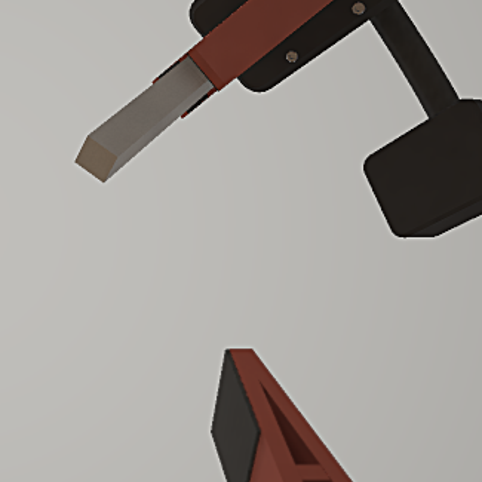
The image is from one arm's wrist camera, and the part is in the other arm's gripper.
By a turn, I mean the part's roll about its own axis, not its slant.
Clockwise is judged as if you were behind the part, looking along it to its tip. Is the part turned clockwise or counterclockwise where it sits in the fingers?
Clockwise
